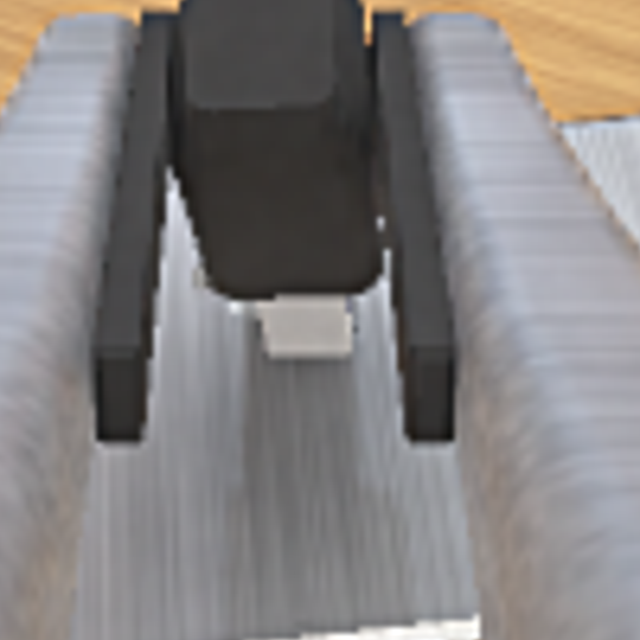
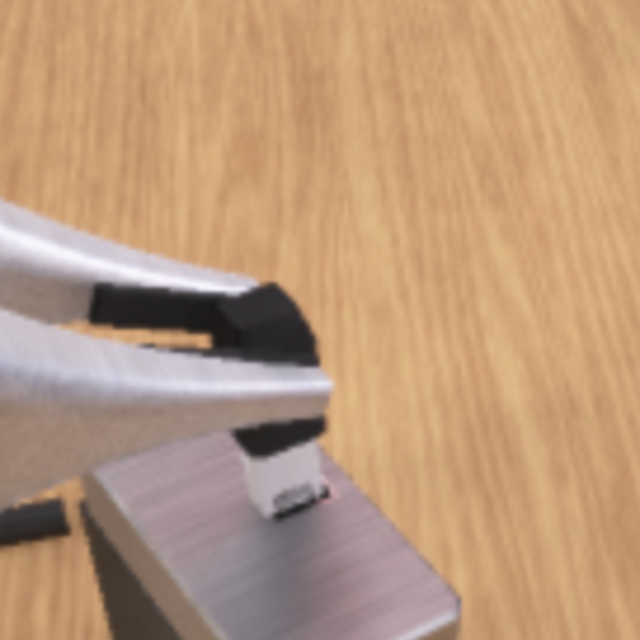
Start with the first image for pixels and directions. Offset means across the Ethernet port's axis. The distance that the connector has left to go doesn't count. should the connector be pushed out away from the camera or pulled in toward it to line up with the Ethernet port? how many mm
pushed out away from the camera, 2.2 mm

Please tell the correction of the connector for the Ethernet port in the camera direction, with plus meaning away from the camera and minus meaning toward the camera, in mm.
+2.2 mm

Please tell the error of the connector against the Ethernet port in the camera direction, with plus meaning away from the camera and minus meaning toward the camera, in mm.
-2.2 mm

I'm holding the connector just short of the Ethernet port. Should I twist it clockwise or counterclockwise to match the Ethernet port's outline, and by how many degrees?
Counterclockwise, 5 degrees.

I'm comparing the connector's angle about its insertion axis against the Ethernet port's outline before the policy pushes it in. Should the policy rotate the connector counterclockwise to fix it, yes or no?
Yes.

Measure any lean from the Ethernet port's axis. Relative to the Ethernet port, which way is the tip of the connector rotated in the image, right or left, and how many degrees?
Right, 4 degrees

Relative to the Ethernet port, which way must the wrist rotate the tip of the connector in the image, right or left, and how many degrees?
Left, 4 degrees

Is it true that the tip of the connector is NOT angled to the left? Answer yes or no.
yes

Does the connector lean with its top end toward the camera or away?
toward

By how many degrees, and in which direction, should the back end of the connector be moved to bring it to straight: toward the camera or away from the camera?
2°, away from the camera
